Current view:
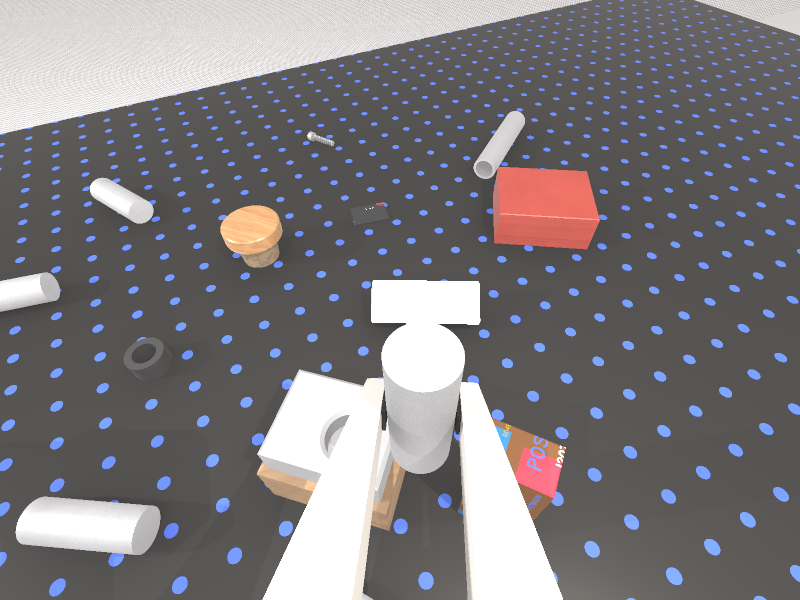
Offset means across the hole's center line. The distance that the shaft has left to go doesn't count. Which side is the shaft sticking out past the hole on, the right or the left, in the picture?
right

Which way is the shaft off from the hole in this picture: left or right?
right

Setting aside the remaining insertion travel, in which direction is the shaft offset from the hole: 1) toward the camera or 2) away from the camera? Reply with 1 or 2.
1

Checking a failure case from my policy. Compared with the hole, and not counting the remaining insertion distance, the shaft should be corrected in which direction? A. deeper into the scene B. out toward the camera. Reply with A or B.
A

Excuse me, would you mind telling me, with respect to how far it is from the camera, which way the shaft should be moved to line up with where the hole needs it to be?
Farther from the camera
